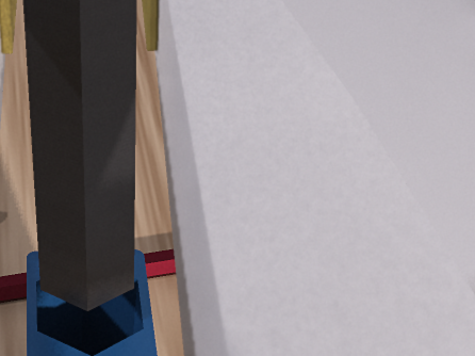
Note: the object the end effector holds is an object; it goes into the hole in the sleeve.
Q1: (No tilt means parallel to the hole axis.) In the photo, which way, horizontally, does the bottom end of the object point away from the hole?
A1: Right

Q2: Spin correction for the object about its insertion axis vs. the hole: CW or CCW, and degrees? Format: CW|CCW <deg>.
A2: CCW 2

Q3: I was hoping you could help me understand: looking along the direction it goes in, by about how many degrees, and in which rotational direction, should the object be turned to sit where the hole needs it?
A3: 2° counterclockwise
